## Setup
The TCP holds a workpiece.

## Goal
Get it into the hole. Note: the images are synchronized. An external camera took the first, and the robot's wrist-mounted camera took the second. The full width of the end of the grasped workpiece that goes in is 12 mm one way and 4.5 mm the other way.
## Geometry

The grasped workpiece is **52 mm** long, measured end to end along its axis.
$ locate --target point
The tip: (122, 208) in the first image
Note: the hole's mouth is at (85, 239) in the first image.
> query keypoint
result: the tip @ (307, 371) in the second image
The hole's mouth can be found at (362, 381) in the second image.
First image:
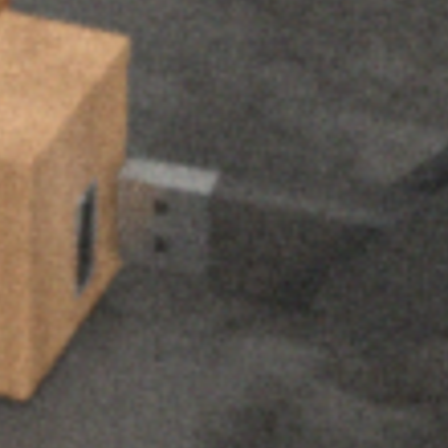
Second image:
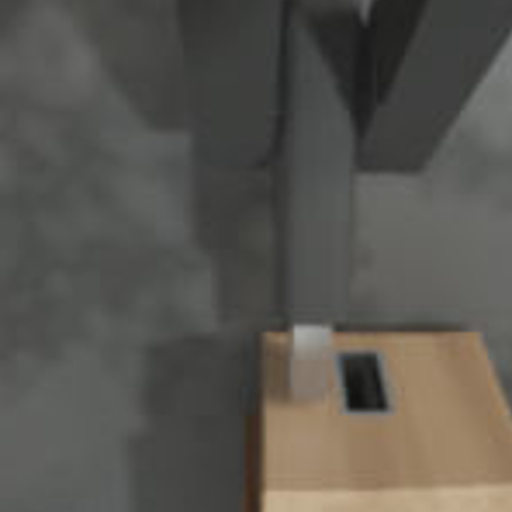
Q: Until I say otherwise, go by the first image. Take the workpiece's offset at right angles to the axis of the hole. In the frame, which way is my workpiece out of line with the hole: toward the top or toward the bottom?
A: top
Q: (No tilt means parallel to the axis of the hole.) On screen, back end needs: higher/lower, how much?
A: Lower, 3°
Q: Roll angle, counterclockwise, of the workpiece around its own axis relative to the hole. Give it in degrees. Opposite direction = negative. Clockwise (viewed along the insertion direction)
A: 0
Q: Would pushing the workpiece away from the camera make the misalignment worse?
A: Yes
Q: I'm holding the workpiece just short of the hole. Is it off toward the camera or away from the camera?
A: It's off away from the camera.
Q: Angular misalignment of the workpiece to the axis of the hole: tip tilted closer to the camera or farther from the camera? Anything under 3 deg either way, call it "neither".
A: neither
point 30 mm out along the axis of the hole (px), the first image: (330, 297)
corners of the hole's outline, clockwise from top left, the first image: (94, 183), (92, 272), (76, 295), (78, 205)
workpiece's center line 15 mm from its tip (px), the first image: (243, 231)
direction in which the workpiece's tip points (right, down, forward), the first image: [-0.94, -0.18, 0.30]
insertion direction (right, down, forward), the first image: [-0.93, -0.22, 0.30]
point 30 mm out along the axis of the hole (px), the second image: (383, 160)
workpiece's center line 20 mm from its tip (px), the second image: (311, 230)
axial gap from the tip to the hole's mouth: 1.8 mm
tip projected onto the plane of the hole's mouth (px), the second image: (307, 383)
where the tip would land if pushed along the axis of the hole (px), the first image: (107, 205)
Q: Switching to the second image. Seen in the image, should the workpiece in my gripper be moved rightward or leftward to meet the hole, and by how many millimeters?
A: Rightward, 6.9 mm
